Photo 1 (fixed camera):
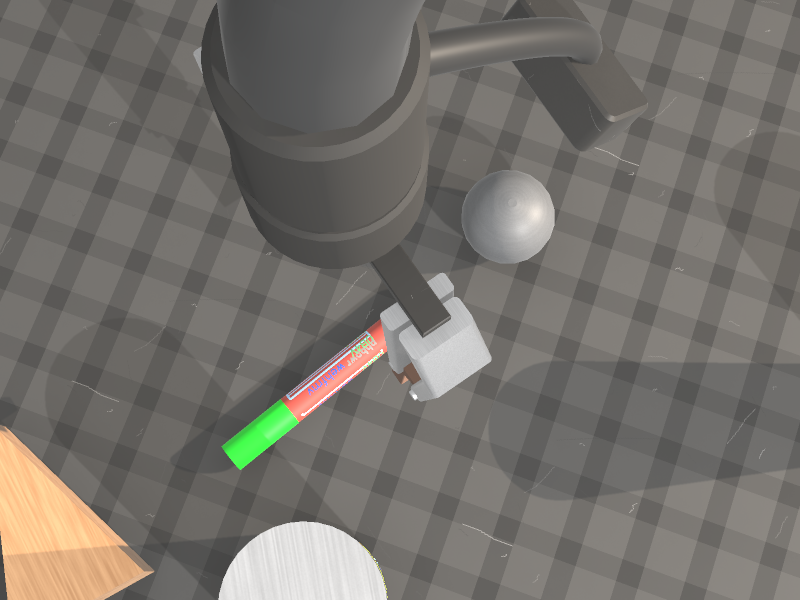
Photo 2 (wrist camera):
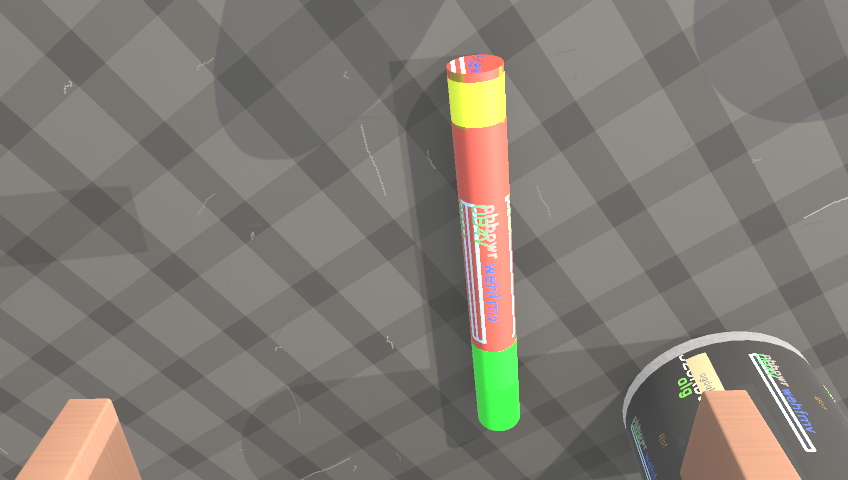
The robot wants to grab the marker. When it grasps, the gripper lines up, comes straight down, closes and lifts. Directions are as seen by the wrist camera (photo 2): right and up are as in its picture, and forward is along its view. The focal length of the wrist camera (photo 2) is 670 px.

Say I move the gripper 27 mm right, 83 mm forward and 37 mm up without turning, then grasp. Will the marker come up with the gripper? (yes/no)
no
